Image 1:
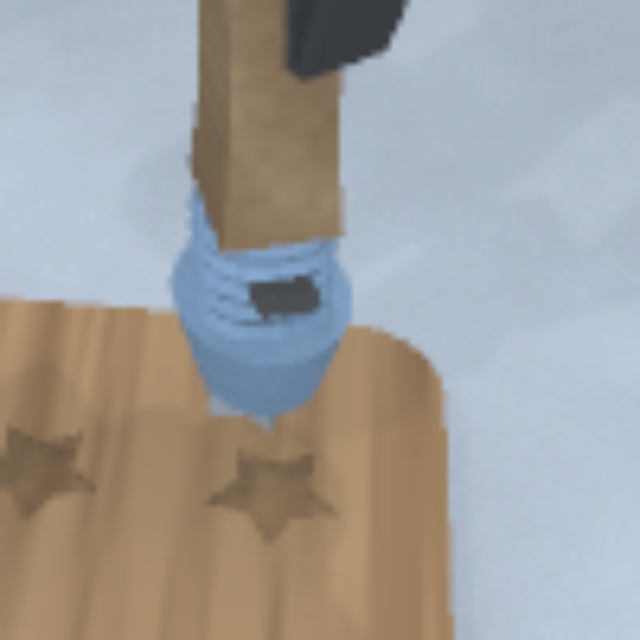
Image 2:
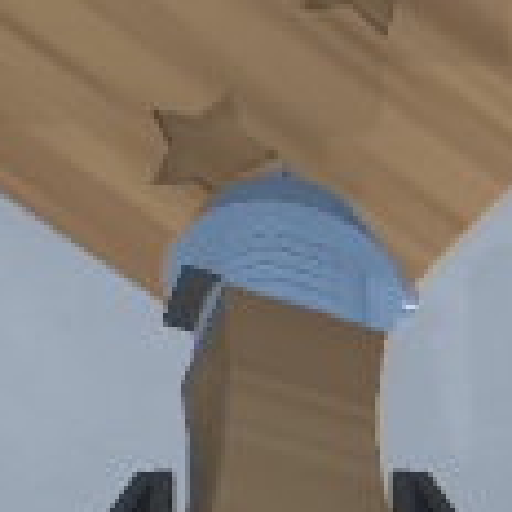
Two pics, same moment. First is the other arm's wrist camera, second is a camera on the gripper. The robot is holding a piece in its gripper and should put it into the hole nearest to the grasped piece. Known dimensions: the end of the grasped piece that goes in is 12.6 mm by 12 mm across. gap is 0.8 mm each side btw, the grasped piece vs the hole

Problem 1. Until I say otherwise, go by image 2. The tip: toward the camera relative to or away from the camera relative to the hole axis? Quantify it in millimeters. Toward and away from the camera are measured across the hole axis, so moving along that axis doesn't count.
away, 2 mm

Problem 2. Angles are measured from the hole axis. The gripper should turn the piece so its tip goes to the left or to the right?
So the tip goes to the right.

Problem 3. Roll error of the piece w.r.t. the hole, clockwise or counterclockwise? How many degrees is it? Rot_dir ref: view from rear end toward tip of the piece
counterclockwise, 17°

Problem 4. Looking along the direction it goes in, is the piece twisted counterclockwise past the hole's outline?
Yes.
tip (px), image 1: (257, 396)
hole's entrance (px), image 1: (272, 491)
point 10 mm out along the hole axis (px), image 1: (278, 436)
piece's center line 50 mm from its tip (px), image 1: (269, 23)
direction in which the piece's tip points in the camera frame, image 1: [0.07, 0.72, 0.69]
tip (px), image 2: (282, 207)
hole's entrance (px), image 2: (209, 151)
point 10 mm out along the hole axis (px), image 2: (200, 193)
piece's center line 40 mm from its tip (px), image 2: (281, 430)
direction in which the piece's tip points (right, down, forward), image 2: [0.00, -0.46, 0.89]
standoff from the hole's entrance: 7 mm
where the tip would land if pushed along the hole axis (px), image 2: (285, 178)
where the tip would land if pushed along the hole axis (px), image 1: (254, 433)

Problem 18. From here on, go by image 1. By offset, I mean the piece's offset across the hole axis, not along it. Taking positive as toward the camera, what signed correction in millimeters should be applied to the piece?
+9 mm

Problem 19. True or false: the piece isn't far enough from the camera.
False
